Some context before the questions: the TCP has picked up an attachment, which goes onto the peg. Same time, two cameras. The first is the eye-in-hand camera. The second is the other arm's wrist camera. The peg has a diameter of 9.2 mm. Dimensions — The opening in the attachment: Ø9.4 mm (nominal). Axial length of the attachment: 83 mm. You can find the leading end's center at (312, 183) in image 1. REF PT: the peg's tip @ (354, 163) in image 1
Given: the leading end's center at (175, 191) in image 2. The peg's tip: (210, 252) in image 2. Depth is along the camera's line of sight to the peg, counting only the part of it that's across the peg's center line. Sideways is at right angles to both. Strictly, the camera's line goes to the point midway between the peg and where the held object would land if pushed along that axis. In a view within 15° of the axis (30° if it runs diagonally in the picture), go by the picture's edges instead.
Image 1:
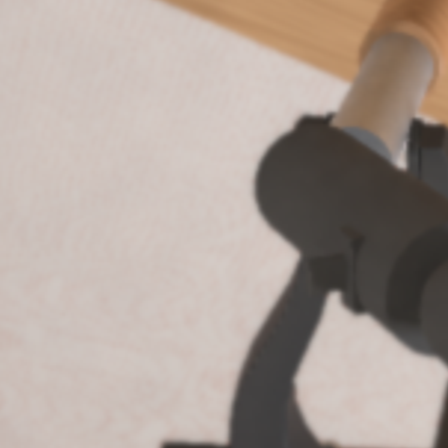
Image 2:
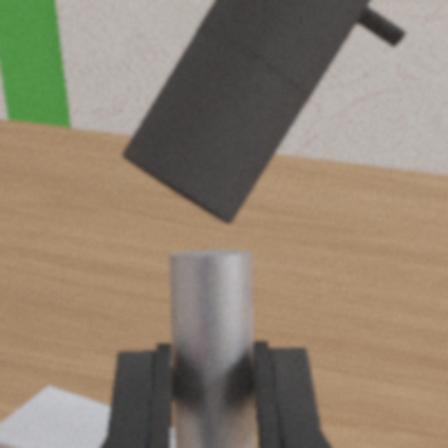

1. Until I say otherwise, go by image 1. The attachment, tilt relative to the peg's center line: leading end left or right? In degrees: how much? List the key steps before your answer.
Leading end at (312, 183)
30 mm back along its center line: (430, 273)
If it were straight, that would be at (252, 298)
The difference has a component of 148.9 px right
At about 10.46 px/mm, that's 148.9 / 10.46 = 14.2 mm
Its rear end leans asin(14.2 / 30) = 28° that way, so its leading end points left
=> 28° left

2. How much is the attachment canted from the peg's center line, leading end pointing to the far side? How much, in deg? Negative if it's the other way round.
19

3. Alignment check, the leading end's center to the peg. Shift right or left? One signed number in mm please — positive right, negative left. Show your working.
Leading end at (312, 183), peg at (354, 163)
Gap along the axis ≈ 6.8 mm
Pushed straight on, it lands at (323, 161)
Its miss has a component of 28.5 px left
Scale that way ≈ 8.75 px/mm
Offset = 28.5 / 8.75 = 3.3 mm
=> 3.3
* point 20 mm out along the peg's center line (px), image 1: (323, 230)
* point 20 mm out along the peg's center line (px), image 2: (206, 65)
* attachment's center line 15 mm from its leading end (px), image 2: (248, 72)
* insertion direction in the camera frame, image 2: [0.02, 0.98, 0.19]
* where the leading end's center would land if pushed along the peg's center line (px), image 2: (177, 253)

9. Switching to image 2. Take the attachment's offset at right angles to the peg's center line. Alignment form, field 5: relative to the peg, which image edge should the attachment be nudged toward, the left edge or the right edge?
Right edge
